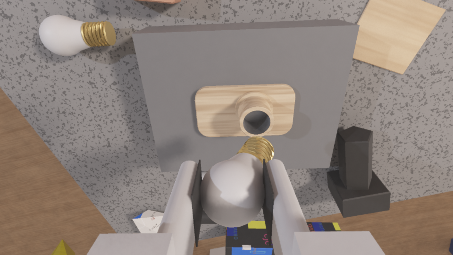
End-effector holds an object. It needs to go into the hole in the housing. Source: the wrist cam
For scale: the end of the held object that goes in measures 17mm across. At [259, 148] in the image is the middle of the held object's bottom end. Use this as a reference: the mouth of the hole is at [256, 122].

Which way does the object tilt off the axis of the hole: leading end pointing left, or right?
right
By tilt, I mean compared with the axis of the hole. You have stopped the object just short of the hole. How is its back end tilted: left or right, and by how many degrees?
Left, 26°
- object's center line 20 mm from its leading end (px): [245, 171]
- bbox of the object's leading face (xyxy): [246, 136, 273, 160]
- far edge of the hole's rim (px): [259, 134]
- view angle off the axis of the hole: 29 degrees
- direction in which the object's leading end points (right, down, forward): [0.44, -0.47, 0.77]
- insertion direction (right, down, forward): [0.01, -0.49, 0.87]
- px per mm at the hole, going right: 1.6
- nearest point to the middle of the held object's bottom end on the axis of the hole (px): [261, 147]
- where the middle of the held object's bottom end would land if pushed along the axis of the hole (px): [254, 124]
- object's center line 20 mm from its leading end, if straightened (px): [264, 173]
